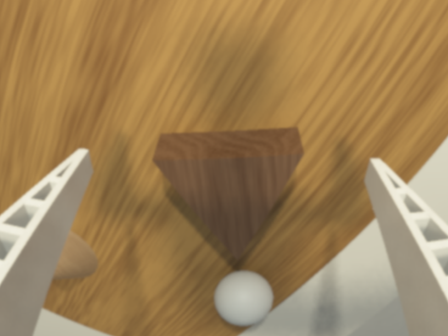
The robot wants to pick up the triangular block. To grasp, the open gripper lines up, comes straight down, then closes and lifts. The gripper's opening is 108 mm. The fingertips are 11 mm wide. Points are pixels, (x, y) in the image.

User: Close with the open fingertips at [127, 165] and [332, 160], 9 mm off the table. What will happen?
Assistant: It's held firmly, and lifts cleanly.
